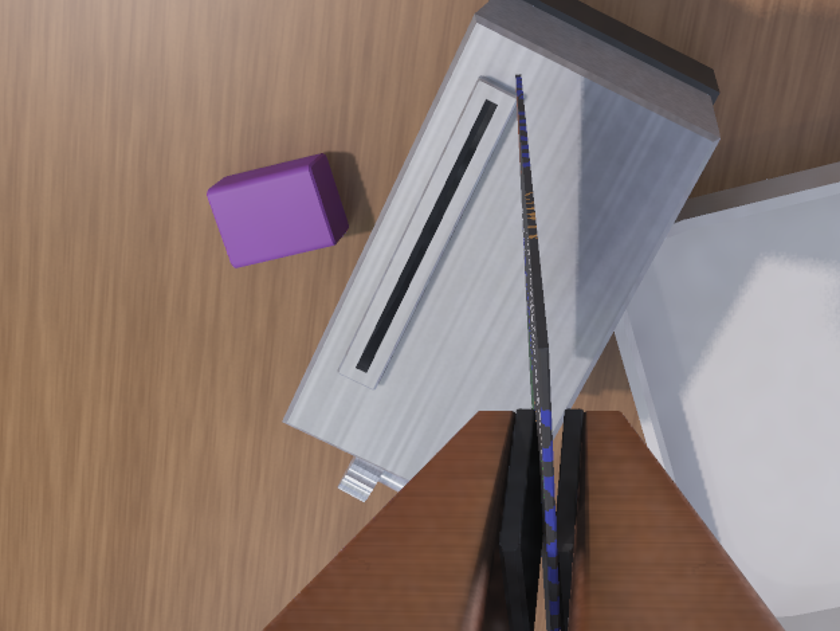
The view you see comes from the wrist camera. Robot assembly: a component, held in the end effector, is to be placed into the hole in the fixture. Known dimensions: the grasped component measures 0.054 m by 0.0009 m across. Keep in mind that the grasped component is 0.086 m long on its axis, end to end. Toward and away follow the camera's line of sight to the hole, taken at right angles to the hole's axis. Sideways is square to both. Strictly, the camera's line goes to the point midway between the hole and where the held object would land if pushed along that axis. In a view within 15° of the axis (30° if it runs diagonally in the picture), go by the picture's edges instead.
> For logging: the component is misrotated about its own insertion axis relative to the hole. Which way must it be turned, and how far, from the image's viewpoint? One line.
clockwise 28 degrees
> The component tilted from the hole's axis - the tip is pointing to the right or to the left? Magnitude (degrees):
Left, 9°
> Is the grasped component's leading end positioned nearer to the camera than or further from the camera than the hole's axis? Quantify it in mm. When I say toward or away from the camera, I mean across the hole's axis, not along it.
Nearer, 12.7 mm
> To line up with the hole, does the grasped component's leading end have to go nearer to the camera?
No
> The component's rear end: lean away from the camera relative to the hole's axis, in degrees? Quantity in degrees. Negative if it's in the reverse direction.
+1
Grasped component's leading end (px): (525, 235)
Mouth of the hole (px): (424, 241)
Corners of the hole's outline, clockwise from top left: (485, 99), (497, 105), (366, 372), (355, 367)
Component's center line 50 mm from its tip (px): (538, 400)
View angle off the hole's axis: 22°
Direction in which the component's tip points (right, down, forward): [-0.07, -0.34, 0.94]
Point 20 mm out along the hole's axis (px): (399, 282)
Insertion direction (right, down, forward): [0.06, -0.26, 0.96]
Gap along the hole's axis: 11.1 mm
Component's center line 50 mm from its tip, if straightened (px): (481, 370)
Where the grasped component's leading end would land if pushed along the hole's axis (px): (532, 214)
